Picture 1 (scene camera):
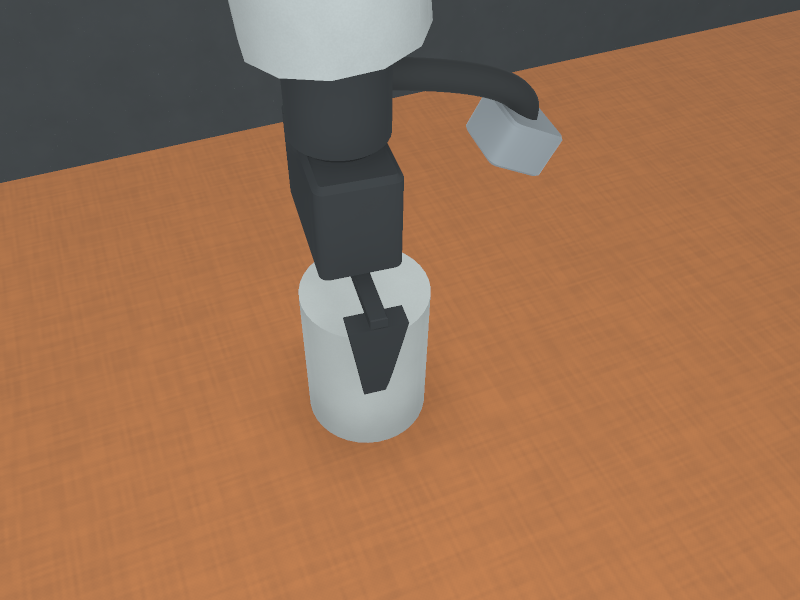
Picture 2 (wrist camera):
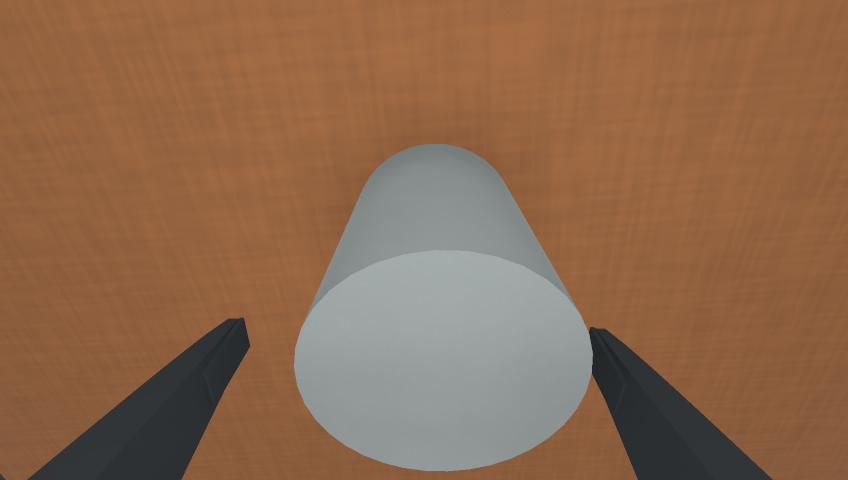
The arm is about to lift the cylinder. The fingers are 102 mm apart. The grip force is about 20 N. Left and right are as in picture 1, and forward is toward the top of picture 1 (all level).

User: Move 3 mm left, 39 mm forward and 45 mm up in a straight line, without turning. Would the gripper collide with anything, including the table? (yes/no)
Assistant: yes
